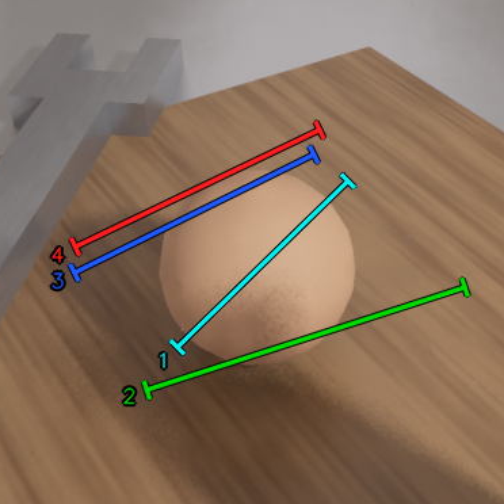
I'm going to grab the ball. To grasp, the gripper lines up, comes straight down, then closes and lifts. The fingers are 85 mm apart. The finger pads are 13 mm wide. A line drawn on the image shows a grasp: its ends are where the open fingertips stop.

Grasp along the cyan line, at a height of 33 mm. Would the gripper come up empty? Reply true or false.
false
